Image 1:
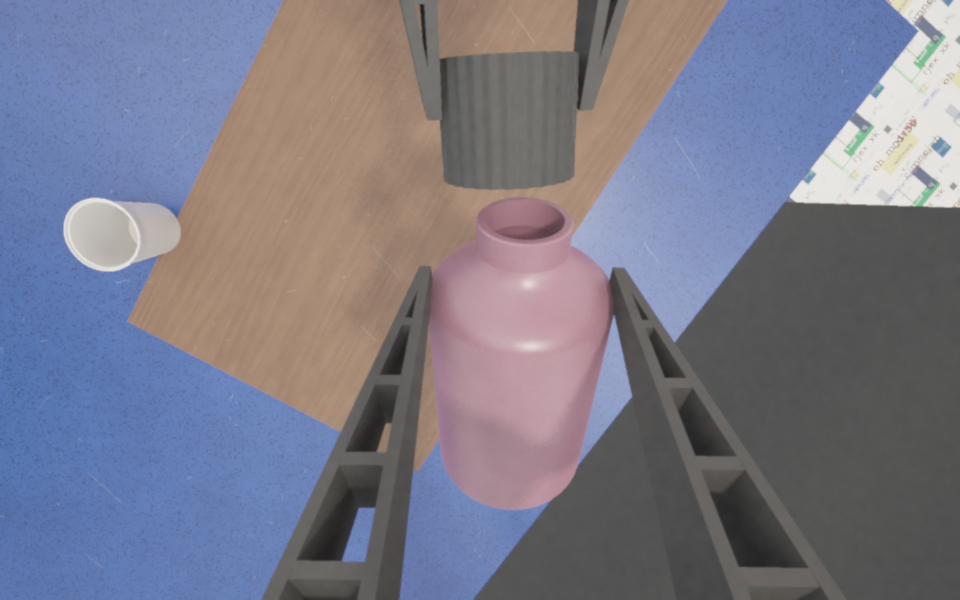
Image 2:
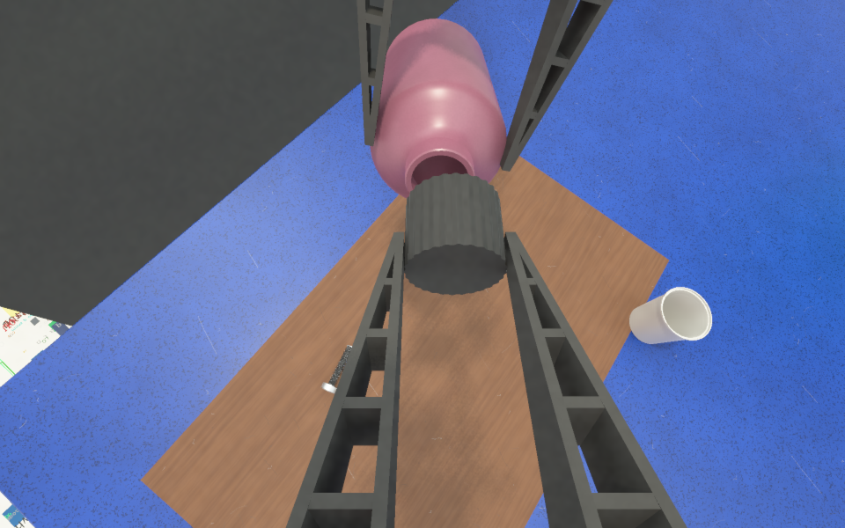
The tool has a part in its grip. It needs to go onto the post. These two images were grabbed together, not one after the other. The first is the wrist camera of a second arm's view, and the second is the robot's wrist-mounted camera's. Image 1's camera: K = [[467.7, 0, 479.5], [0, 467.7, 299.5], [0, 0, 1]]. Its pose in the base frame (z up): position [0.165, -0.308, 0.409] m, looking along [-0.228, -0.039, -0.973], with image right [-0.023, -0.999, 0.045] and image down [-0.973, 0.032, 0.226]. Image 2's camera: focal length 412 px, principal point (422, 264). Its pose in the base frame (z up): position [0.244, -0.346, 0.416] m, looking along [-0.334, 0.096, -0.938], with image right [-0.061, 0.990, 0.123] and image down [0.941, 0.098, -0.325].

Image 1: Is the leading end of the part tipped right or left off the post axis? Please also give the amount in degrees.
right, 4°
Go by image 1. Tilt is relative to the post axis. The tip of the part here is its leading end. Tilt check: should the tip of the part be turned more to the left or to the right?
left
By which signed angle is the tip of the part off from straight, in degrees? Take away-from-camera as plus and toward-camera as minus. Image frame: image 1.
-15°
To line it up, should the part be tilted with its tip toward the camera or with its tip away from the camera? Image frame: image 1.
Tilt it 15° with its tip away from the camera.
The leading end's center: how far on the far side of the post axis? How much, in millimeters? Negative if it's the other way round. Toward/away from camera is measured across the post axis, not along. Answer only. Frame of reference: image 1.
1.7
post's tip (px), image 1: (524, 218)
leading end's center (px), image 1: (508, 176)
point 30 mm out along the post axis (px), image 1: (532, 112)
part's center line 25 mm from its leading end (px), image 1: (506, 76)
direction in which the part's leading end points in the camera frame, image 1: [0.04, 0.91, 0.42]
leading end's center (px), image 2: (452, 205)
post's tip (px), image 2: (439, 181)
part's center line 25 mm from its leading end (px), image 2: (454, 261)
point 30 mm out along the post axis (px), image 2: (442, 229)
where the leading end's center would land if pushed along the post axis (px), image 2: (451, 187)
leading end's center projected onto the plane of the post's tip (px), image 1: (506, 215)
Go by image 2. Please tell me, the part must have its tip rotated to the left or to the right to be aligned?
To the left.
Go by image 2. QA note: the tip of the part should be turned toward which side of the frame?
Left
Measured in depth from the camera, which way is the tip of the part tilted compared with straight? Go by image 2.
Toward the camera
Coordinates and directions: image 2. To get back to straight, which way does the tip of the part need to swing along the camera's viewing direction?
Away from the camera
